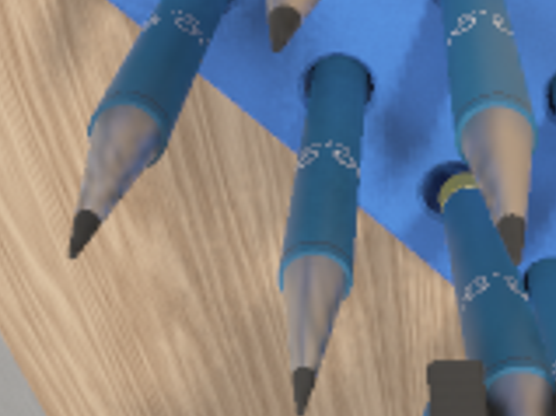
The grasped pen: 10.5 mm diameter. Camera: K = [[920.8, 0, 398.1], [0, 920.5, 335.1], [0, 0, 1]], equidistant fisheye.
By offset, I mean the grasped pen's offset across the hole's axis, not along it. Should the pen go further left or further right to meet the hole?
left
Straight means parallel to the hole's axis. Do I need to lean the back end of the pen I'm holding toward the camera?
No.
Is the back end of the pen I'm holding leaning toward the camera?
Yes.
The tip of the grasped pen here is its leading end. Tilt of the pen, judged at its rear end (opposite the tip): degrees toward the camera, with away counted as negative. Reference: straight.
16.8°
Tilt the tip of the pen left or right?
Right
